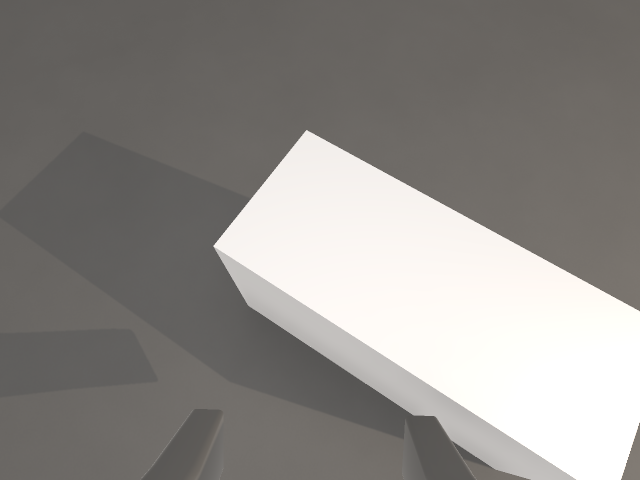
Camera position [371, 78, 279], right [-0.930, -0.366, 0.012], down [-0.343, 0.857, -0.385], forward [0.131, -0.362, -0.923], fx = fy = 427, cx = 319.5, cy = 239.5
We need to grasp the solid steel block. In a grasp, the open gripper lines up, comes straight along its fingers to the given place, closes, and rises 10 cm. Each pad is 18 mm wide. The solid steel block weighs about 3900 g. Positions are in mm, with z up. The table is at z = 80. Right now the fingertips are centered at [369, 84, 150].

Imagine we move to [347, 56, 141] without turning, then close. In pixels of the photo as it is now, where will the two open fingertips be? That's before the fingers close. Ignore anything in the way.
[333, 375] and [492, 380]

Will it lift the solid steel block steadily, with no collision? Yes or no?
No

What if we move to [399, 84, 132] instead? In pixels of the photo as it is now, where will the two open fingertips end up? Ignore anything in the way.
[150, 400] and [304, 405]

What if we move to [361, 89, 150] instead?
[242, 471] and [426, 477]
